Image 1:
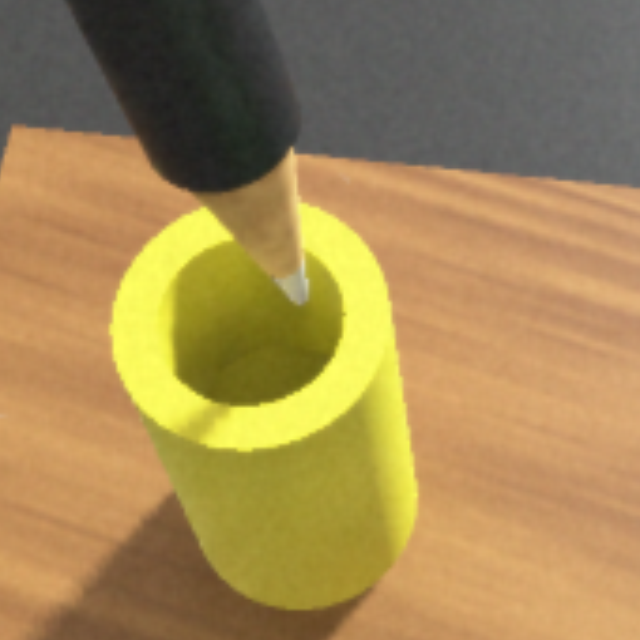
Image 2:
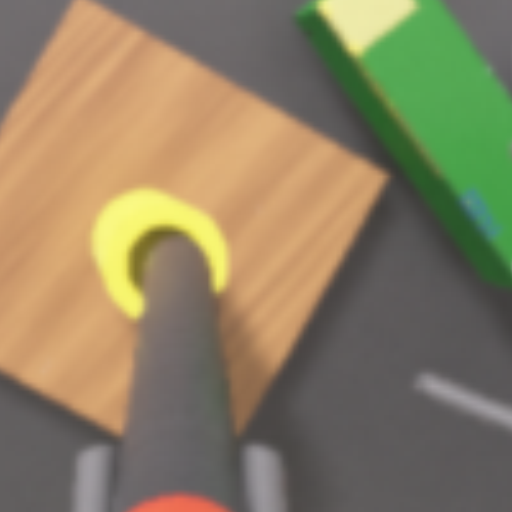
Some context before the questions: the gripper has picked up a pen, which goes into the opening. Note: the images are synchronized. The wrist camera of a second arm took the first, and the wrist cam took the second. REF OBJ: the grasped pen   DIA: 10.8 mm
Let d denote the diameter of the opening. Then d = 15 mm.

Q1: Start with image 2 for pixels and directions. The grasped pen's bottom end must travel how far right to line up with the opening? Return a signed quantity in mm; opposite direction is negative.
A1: -2.0
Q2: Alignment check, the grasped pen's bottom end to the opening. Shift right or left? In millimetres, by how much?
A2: left, 2.0 mm
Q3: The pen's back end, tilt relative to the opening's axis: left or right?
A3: left
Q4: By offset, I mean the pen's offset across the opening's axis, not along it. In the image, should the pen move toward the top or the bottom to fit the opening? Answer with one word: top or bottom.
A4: bottom
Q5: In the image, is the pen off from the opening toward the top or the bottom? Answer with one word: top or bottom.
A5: top
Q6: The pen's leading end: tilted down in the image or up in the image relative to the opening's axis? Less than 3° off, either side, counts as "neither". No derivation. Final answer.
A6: up
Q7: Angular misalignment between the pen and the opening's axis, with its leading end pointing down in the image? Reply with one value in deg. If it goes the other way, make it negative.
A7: -5
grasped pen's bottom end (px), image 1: (300, 298)
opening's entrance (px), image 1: (250, 319)
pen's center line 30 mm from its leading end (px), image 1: (195, 65)
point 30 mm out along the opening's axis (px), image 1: (191, 123)
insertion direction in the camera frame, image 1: [0.01, 0.45, 0.89]
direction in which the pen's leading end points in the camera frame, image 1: [0.13, 0.51, 0.85]
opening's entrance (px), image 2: (165, 264)
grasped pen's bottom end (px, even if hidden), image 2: (179, 244)
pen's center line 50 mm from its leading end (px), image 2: (179, 307)
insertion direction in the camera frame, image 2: [-0.11, 0.00, 0.99]
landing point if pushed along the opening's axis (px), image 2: (176, 242)
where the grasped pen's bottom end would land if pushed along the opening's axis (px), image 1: (306, 322)
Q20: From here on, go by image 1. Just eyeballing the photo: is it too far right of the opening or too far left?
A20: It's too far right.
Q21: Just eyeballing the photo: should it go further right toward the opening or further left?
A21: It should go further left.
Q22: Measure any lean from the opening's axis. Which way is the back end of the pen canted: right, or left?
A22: It's canted left.
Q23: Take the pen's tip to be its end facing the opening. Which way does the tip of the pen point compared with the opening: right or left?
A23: Right
